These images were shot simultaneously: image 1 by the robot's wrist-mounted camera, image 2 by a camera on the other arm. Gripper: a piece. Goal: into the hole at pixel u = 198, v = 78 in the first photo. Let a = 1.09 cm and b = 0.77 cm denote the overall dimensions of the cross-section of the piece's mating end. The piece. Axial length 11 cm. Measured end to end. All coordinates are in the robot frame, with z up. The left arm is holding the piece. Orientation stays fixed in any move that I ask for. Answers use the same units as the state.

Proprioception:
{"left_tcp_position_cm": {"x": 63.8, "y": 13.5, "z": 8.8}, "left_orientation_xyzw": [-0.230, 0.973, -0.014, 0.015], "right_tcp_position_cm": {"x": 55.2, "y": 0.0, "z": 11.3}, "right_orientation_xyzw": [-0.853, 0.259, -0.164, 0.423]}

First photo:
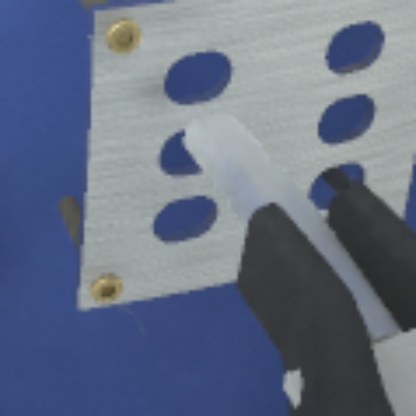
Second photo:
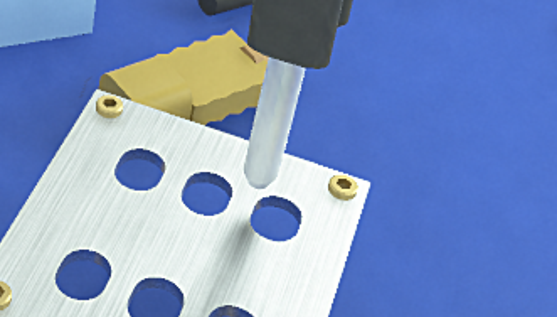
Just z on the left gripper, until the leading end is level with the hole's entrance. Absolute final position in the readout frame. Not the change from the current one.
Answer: {"x": 63.8, "y": 13.5, "z": 8.0}
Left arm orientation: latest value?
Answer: [-0.230, 0.973, -0.014, 0.015]
